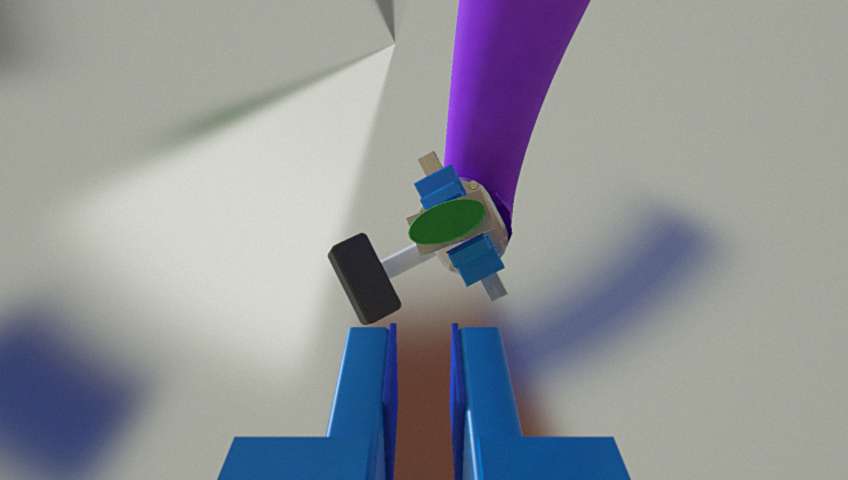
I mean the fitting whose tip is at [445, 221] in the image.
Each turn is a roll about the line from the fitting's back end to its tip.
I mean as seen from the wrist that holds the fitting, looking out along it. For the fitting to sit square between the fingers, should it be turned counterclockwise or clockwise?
Clockwise
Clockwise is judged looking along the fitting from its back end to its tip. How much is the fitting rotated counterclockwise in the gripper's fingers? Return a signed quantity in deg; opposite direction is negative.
7
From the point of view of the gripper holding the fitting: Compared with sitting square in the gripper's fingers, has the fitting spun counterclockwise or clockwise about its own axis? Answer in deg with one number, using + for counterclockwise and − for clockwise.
7
